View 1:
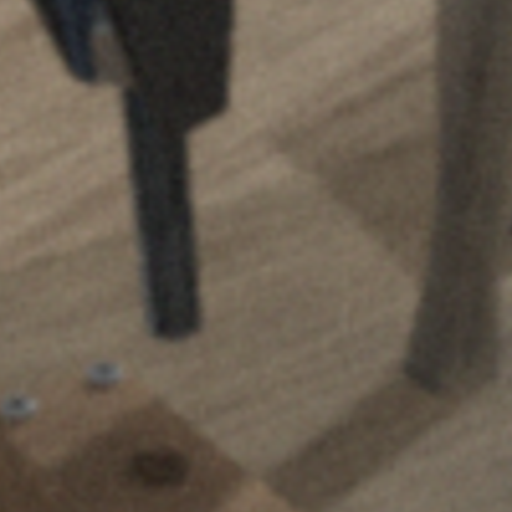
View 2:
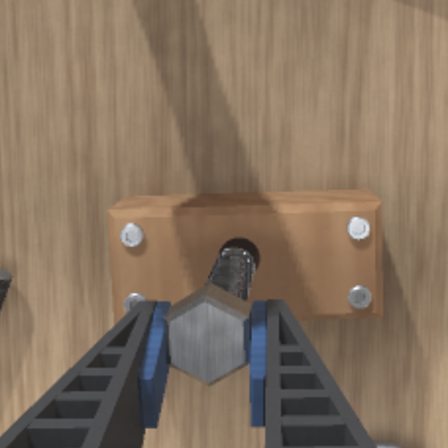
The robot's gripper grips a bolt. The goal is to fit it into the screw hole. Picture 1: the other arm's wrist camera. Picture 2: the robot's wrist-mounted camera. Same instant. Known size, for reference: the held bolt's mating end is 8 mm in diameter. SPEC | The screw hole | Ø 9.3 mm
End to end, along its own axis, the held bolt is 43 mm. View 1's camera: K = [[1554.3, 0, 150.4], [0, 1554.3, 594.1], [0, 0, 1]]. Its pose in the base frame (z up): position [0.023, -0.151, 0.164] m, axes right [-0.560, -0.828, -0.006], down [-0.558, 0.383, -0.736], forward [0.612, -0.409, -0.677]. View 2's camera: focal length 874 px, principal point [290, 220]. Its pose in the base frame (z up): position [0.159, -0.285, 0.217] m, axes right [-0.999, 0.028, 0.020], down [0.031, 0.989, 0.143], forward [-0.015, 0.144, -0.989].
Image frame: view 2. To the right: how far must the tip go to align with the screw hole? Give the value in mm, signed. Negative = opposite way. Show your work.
Tip at [235, 266], screw hole at [239, 258]
Gap along the axis ≈ 22.7 mm
Pushed straight in, it lands at [239, 246]
Its miss has a component of 0.6 px to the right
Scale that way ≈ 4.55 px/mm
Offset = 0.6 / 4.55 = 0.1 mm
=> -0.1
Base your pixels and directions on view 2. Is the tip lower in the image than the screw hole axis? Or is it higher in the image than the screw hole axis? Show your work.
Tip at [235, 266], screw hole at [239, 258]
Gap along the axis ≈ 22.7 mm
Pushed straight in, it lands at [239, 246]
Its miss has a component of 11.7 px toward the top of the picture
Scale that way ≈ 4.46 px/mm
Offset = 11.7 / 4.46 = 2.6 mm
=> higher
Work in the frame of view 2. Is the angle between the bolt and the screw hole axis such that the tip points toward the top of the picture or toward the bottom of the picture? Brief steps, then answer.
Tip at [235, 266]
30 mm back along its center line: [217, 314]
If it were straight, that would be at [227, 303]
The difference has a component of 12.0 px toward the bottom of the picture
At about 6.06 px/mm, that's 12.0 / 6.06 = 2.0 mm
Its rear end leans asin(2.0 / 30) = 4° that way, so its tip points toward the top of the picture
=> up
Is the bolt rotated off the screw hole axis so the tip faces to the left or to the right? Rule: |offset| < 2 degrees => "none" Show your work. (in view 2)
Tip at [235, 266]
30 mm back along its center line: [217, 314]
If it were straight, that would be at [227, 303]
The difference has a component of 10.3 px to the left
At about 6.25 px/mm, that's 10.3 / 6.25 = 1.6 mm
Its rear end leans asin(1.6 / 30) = 3° that way, so its tip points to the right
=> right
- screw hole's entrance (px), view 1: [157, 469]
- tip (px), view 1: [174, 328]
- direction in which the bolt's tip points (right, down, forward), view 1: [0.09, 0.74, 0.67]
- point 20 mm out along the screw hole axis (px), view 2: [235, 276]
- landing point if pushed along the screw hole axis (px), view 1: [173, 463]
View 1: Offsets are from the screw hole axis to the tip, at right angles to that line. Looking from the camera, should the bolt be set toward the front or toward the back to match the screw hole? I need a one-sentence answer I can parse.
It should be set toward the front.
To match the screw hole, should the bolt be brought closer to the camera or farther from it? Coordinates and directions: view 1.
Closer
